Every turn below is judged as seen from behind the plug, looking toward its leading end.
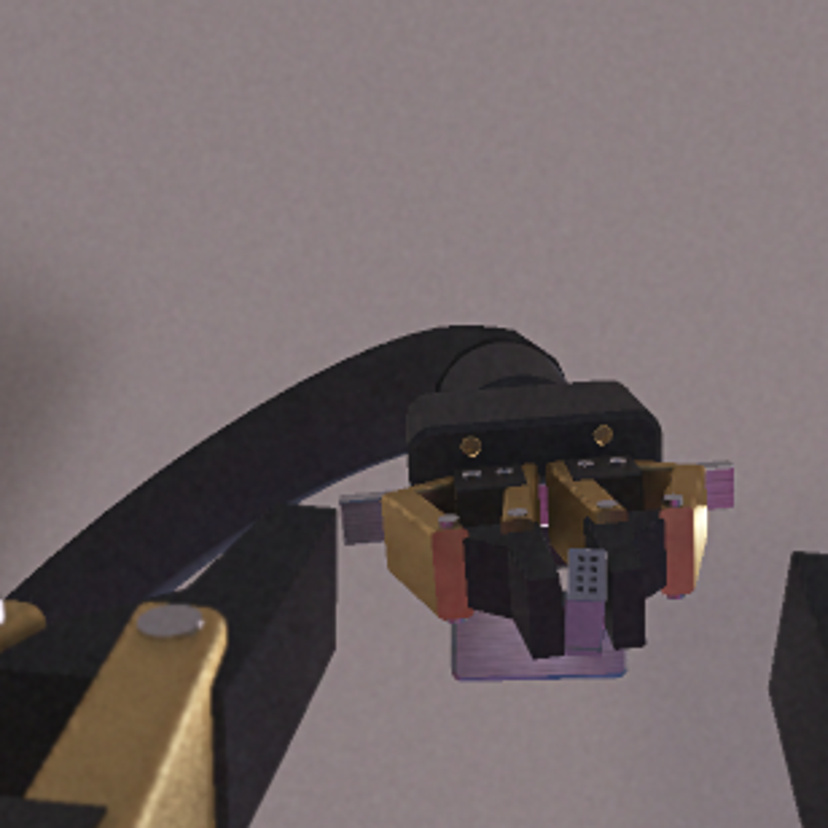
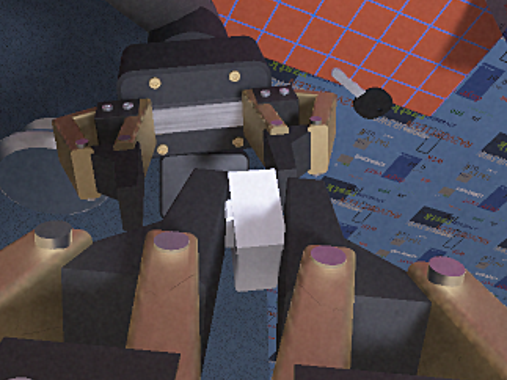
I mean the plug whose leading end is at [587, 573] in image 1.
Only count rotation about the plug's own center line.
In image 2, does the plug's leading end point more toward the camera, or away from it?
Away
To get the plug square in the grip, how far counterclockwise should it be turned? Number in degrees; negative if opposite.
-12
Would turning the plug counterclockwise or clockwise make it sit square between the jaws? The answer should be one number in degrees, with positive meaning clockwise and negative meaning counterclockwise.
12
